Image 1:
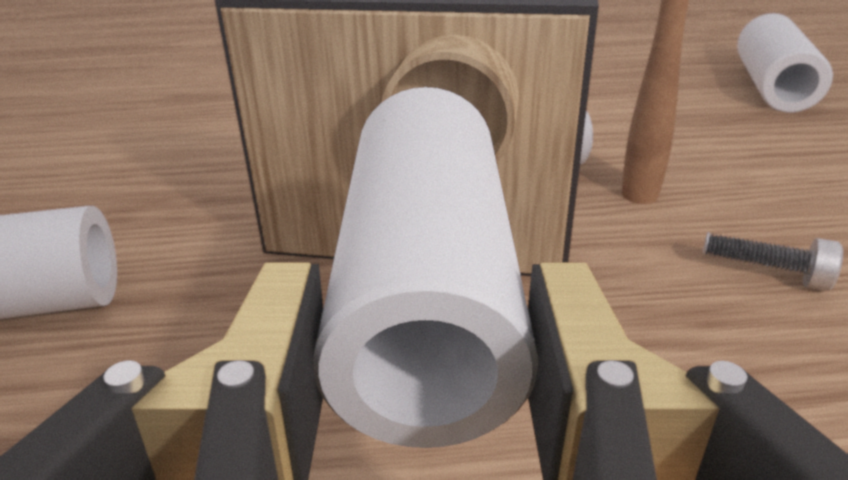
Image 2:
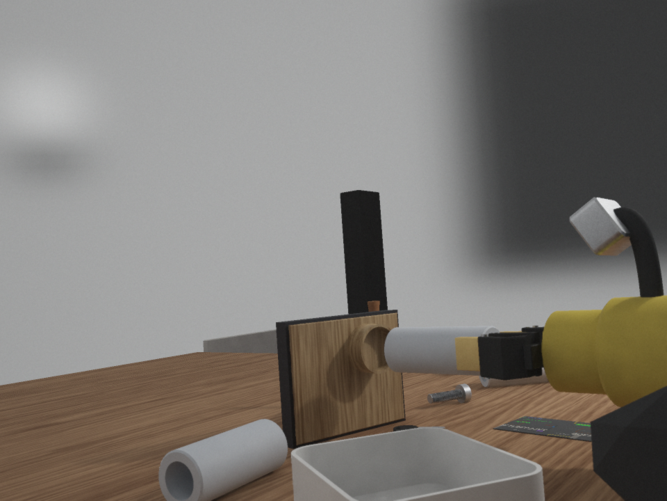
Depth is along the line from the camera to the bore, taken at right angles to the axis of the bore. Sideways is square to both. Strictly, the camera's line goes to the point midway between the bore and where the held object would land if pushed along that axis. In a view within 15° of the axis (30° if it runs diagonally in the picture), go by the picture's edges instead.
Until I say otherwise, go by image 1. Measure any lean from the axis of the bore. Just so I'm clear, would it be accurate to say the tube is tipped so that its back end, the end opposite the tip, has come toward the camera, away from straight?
Yes
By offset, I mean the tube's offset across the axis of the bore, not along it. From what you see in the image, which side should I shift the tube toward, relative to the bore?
The right
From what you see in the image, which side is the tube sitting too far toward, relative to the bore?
The left
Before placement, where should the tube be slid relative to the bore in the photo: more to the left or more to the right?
It should be slid more to the right.
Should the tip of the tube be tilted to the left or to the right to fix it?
The tip should be tilted to the right.
